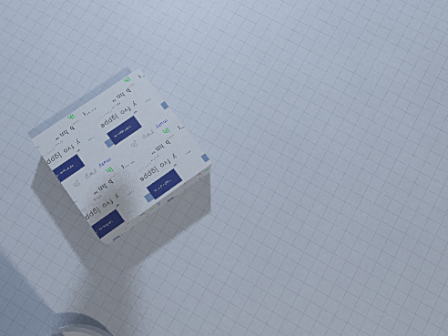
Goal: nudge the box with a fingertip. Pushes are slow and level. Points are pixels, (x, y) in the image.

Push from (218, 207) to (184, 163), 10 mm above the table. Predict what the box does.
It slides, and turns counterclockwise by about 15° (seen from above).
